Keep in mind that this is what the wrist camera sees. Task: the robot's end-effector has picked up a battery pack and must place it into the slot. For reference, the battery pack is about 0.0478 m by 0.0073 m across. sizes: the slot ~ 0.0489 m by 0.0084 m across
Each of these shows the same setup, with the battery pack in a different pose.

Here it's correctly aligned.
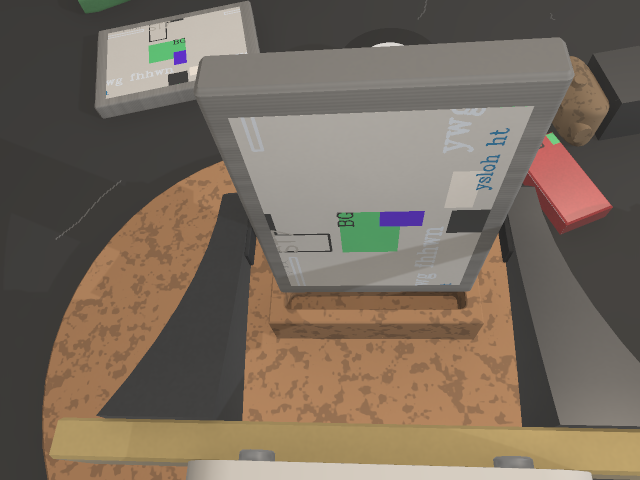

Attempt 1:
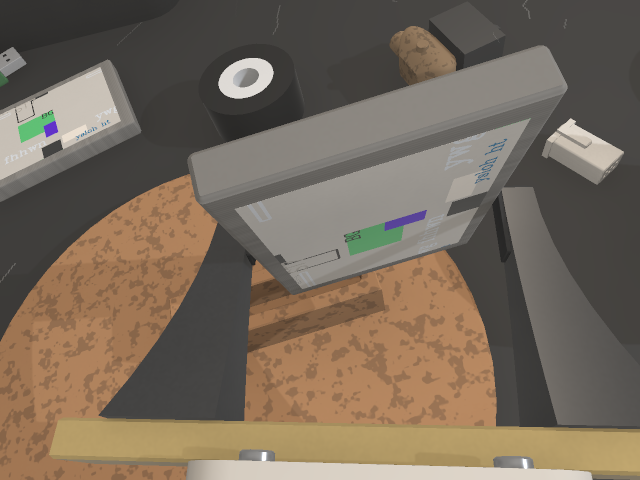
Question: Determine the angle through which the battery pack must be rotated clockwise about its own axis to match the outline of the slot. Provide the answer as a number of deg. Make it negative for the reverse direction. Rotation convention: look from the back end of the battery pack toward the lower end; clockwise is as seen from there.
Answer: -1

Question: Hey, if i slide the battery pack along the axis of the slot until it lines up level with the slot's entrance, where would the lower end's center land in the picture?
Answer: (376, 262)
